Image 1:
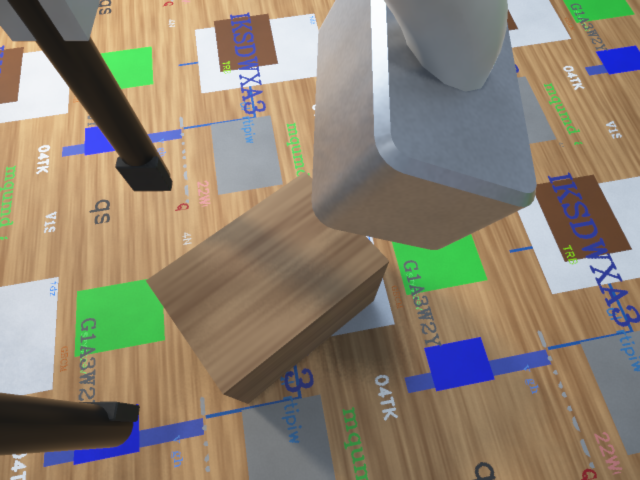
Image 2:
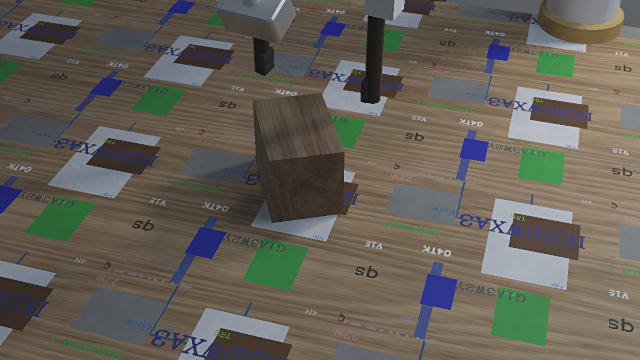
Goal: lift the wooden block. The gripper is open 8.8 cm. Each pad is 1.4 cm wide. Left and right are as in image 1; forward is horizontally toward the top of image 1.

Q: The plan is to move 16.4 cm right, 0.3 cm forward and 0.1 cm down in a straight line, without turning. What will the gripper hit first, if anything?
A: Nothing
